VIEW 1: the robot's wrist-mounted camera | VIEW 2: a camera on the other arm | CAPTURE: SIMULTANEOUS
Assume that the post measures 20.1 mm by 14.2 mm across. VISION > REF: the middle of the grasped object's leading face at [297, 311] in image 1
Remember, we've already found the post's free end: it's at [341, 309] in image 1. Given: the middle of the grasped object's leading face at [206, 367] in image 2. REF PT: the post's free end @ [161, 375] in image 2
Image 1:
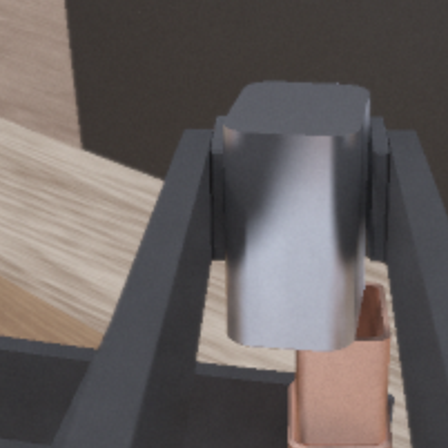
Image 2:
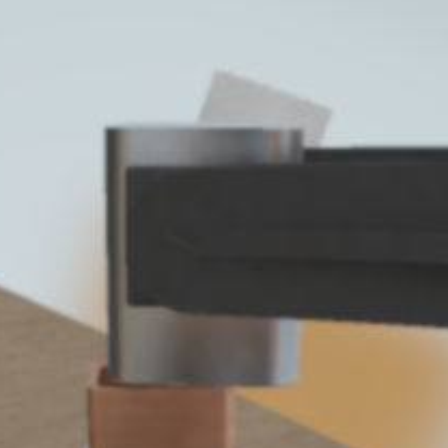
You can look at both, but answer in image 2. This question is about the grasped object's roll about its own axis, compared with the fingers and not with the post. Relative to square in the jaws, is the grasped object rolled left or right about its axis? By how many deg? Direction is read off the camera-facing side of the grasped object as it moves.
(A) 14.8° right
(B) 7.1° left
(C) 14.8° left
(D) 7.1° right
B

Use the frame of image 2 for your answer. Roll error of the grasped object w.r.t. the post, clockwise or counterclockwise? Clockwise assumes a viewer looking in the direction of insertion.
Clockwise

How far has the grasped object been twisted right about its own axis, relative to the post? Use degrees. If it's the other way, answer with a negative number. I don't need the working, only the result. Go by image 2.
-7.1

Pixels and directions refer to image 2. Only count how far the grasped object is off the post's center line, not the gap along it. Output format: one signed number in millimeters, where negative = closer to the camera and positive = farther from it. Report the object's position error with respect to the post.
-6.7

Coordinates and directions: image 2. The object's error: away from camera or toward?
Toward the camera.

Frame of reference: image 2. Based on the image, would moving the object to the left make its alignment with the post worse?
No

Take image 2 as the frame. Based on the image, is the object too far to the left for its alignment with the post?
No

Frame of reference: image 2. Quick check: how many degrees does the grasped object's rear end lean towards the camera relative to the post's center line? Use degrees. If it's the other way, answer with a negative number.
0.0
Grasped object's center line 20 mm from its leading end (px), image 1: [298, 186]
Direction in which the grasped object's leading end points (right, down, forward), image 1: [-0.01, 0.95, 0.31]
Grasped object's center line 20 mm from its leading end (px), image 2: [206, 216]
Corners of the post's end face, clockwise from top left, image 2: [92, 363], [231, 362], [237, 388], [85, 389]
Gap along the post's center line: 2.8 mm
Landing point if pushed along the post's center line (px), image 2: [206, 388]
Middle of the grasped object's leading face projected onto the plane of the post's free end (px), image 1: [297, 327]
